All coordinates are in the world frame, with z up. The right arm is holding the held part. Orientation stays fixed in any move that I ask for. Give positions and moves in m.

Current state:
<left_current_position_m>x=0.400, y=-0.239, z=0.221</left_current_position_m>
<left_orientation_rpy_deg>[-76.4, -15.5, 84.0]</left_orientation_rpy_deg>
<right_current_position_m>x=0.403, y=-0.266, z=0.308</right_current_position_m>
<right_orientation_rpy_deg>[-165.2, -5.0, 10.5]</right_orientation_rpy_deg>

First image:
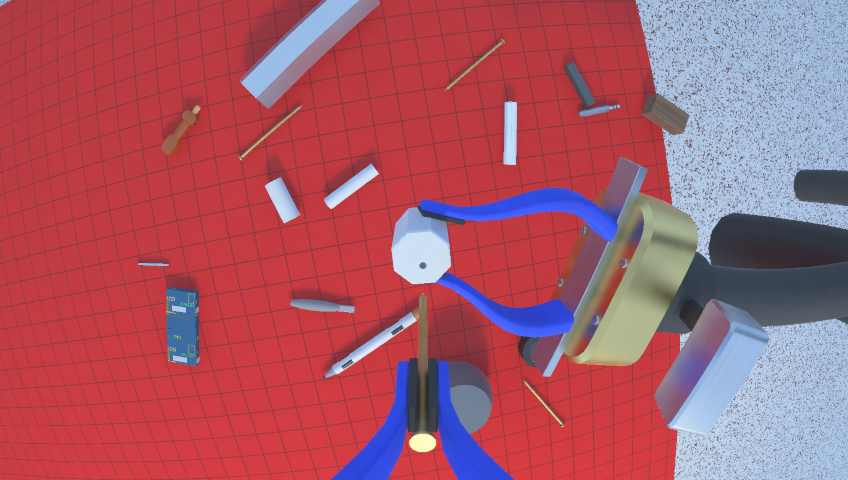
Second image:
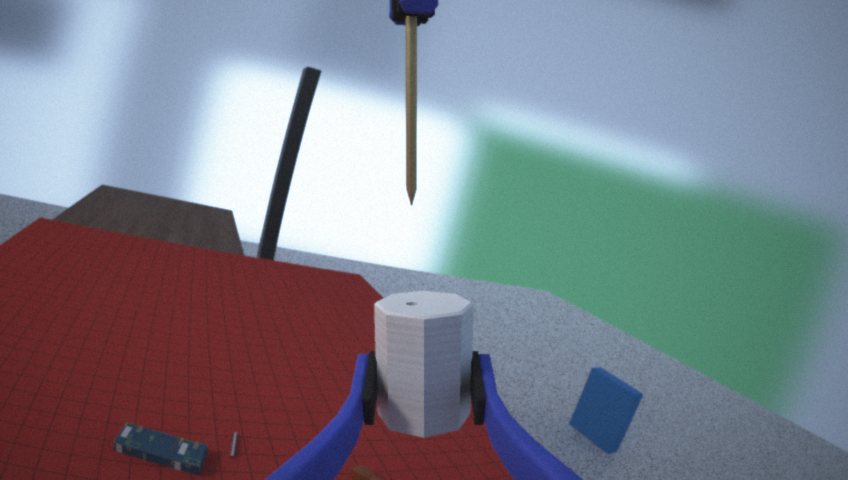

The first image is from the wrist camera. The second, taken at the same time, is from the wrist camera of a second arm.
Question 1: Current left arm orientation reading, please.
[-76.4, -15.5, 84.0]
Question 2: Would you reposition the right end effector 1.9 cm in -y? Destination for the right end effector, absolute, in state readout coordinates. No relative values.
x=0.403, y=-0.285, z=0.308
